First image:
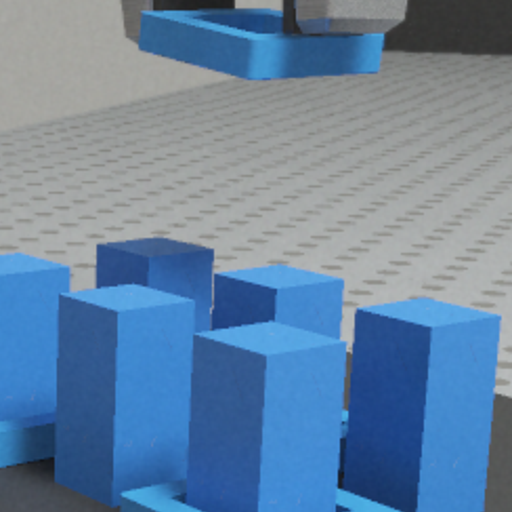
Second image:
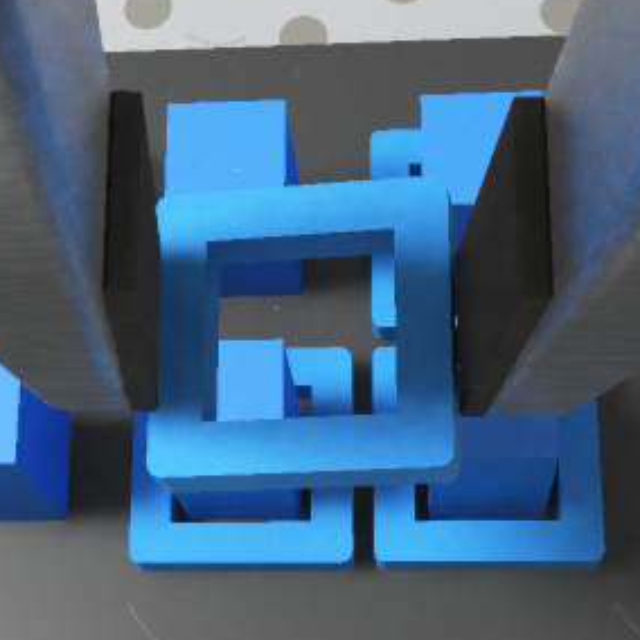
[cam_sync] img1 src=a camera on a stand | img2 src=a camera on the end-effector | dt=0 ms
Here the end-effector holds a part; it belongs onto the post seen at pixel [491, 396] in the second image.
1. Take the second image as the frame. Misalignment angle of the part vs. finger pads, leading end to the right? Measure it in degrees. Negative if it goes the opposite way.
12

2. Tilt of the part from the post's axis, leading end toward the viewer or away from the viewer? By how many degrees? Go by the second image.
1° toward

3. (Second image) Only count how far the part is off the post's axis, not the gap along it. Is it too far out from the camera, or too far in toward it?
Too far in toward the camera, 4.1 mm.

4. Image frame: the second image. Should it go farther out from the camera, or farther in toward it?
Farther out from the camera, 4.1 mm.

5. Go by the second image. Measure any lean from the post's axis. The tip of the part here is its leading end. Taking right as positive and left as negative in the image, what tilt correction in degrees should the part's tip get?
-6°

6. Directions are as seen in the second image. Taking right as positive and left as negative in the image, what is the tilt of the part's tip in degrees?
6°
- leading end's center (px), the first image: [256, 61]
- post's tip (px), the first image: [154, 246]
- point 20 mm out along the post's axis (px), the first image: [159, 129]
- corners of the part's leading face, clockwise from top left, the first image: [134, 49], [262, 43], [382, 73], [250, 81]
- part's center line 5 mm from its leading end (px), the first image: [260, 29]
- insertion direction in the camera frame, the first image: [-0.01, 0.96, 0.27]
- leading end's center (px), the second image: [309, 345]
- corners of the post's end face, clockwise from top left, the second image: [425, 336], [553, 334], [559, 457], [428, 458]
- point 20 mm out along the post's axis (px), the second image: [497, 338]
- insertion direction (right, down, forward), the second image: [0.11, 0.33, 0.94]
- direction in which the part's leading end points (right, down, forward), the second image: [0.22, 0.33, 0.92]
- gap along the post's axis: 3.23 cm
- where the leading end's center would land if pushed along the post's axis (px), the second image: [329, 437]
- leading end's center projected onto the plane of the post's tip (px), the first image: [246, 260]

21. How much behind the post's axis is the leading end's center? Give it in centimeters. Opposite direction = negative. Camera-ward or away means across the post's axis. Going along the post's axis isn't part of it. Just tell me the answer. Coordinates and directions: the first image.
-1.07

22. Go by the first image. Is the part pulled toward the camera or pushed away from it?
pulled

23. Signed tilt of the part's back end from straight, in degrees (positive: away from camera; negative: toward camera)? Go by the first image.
-5°

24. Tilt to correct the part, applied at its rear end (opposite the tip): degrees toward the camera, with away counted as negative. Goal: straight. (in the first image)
-5°
